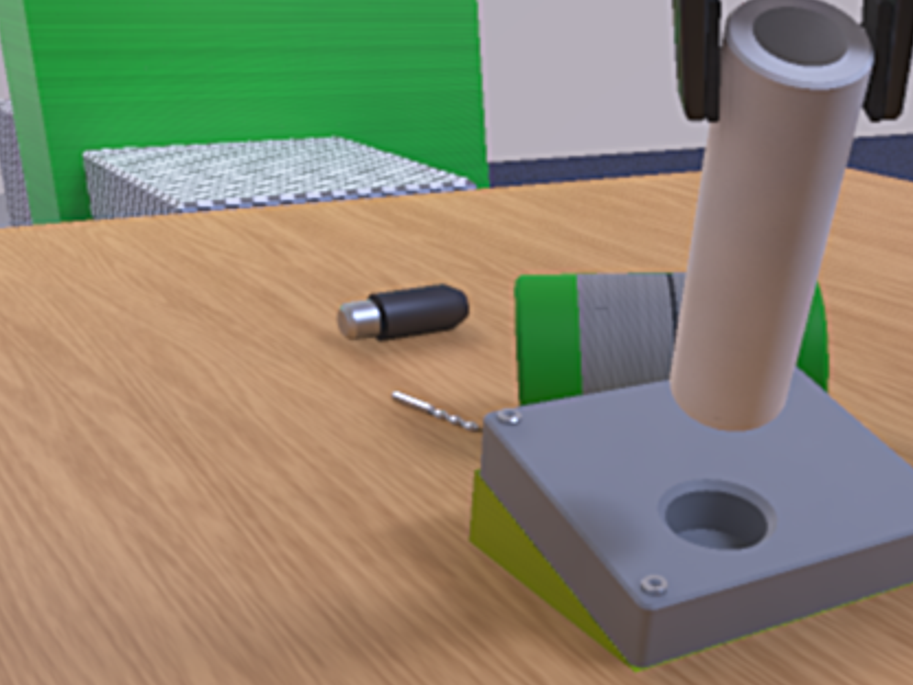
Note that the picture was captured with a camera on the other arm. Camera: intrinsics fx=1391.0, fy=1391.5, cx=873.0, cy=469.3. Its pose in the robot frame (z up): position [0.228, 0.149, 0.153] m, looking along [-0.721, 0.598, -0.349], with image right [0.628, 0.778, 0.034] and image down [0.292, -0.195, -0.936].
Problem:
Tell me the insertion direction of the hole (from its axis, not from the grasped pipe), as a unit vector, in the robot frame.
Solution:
[-0.27, 0.00, -0.96]
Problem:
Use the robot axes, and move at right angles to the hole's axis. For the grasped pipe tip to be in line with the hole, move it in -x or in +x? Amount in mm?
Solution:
13.5 mm -x
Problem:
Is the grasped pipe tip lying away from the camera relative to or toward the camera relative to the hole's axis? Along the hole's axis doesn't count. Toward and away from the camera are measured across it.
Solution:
toward
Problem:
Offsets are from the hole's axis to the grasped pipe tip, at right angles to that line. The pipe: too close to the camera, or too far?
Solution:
Too close
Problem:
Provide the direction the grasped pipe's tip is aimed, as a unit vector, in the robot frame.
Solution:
[-0.51, 0.18, -0.84]
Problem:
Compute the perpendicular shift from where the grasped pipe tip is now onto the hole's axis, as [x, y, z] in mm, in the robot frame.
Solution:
[-13.5, 13.9, 3.8]
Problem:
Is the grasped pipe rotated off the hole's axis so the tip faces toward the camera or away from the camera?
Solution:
away
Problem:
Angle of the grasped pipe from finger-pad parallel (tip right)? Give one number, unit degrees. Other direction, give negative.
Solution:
-4
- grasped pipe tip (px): (728, 385)
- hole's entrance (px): (718, 513)
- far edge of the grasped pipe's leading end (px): (736, 343)
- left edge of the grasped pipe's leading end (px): (670, 374)
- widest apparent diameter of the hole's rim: 104 px
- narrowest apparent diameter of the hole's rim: 60 px
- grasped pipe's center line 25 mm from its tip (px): (745, 304)
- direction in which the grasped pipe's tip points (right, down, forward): [-0.21, 0.60, 0.77]
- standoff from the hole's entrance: 46.9 mm
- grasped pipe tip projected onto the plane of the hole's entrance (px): (699, 559)
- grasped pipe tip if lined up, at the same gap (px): (747, 345)
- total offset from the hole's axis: 19.8 mm
